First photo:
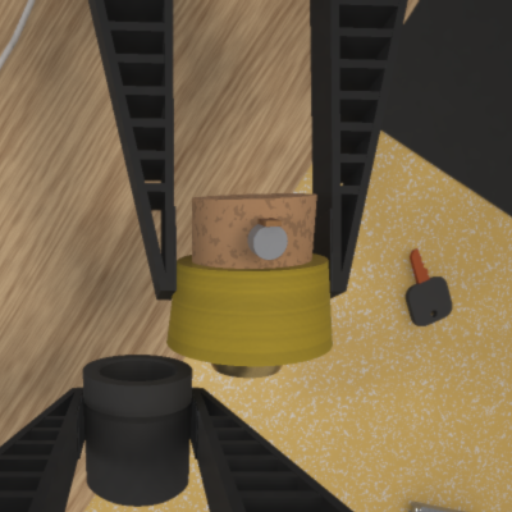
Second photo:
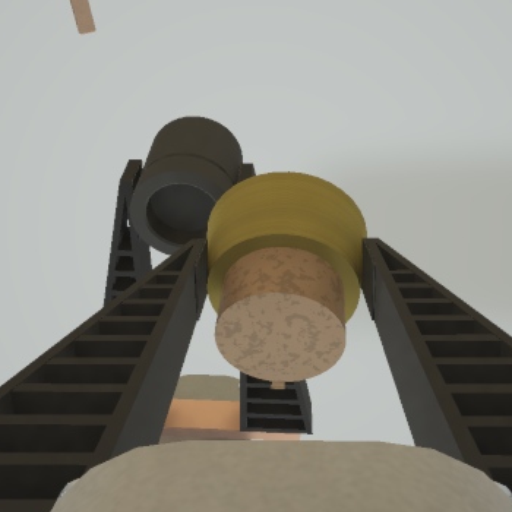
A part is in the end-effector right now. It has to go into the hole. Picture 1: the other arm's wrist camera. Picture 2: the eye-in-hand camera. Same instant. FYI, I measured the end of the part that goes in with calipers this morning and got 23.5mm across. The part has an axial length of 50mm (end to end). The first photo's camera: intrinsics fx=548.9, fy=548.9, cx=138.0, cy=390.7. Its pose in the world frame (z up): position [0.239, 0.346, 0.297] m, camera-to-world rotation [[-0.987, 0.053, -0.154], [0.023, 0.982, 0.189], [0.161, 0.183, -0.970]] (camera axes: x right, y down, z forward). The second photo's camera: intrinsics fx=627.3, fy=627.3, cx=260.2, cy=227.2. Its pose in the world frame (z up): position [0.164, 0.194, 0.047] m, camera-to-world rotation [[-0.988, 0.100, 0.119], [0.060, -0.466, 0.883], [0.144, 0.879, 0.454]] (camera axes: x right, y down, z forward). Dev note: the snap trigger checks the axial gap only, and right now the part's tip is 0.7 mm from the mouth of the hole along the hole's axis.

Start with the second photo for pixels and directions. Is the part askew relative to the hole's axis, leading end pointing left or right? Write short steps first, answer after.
Leading end at (287, 221)
30 mm back along its center line: (283, 287)
If it were straight, that would be at (287, 283)
The difference has a component of 3.1 px left
At about 3.57 px/mm, that's 3.1 / 3.57 = 0.9 mm
Its rear end leans asin(0.9 / 30) = 2° that way, so its leading end points right
Answer: Right

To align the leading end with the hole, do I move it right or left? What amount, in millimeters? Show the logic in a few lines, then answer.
Leading end at (287, 221), hole at (182, 216)
Gap along the axis ≈ 0.7 mm
Pushed straight in, it lands at (287, 220)
Its miss has a component of 104.6 px right
Scale that way ≈ 3.14 px/mm
Offset = 104.6 / 3.14 = 33.3 mm
Answer: 33.3 mm left

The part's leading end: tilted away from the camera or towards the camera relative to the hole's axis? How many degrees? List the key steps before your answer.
If it were straight, the part would be seen about 35° from end-on
It's seen about 38° from end-on
Its rear end leans 38 - 35 = 3° away from the camera, so its leading end points towards the camera
Answer: 3° towards
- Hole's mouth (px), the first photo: (137, 368)
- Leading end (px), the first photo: (246, 366)
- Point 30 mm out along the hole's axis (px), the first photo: (137, 270)
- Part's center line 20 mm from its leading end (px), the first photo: (248, 302)
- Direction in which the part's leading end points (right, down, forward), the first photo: [0.03, 0.93, 0.37]
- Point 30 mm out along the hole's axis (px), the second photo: (167, 277)
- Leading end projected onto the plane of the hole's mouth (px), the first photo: (246, 368)

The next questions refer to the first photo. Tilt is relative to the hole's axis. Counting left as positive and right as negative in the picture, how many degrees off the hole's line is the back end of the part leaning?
2°
